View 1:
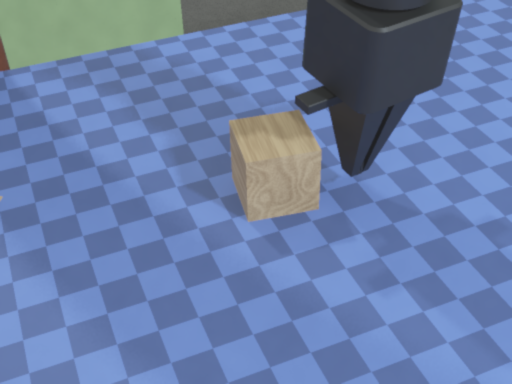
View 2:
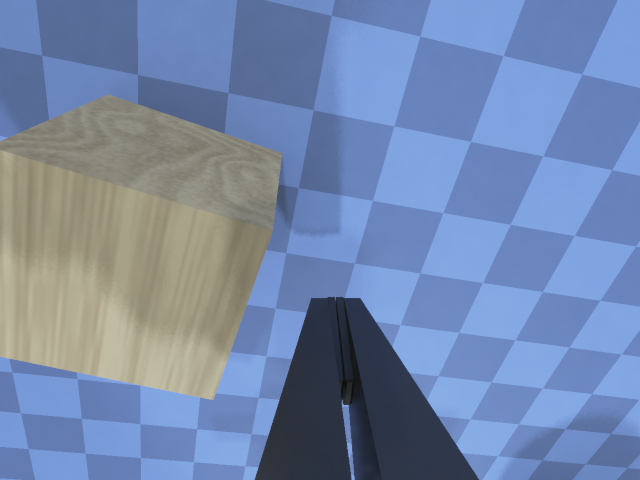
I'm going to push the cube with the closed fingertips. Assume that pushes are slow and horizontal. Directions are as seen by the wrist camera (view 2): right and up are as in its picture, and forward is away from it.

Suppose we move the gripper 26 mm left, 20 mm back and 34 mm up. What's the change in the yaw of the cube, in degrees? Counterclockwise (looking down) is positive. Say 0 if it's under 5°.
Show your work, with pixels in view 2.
The push goes from [334, 307] to [224, 174].
In view 2, it goes mostly up.
The center of mass is at [158, 239]. Projected to the push's height, it's at [165, 226].
The push's line passes right of the center of mass.
Pushing up, right of the center of mass, turns it counterclockwise.
Answer: 20

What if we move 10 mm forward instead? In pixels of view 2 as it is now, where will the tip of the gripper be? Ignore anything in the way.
[333, 302]

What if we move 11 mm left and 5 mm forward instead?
[295, 305]
